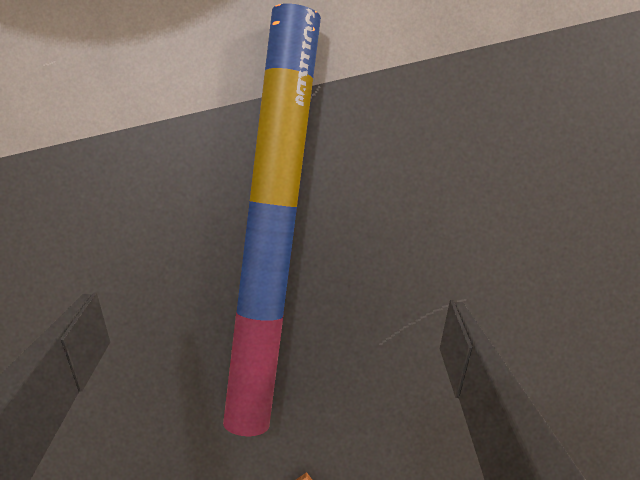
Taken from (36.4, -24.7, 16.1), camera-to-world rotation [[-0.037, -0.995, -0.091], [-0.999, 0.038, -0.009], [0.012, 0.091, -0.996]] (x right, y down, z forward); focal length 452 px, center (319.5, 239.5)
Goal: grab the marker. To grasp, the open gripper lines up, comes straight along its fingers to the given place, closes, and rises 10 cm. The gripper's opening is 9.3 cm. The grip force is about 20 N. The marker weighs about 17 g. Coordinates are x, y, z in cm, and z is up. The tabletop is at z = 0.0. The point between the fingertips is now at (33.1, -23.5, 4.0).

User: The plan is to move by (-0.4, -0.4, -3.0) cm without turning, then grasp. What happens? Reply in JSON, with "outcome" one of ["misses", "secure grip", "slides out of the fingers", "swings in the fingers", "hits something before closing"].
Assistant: {"outcome": "secure grip"}

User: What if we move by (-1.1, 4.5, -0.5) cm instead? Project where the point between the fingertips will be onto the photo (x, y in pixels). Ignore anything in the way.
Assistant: (121, 361)

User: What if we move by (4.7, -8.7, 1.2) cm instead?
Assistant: (625, 130)

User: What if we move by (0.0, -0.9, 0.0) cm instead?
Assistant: (308, 320)
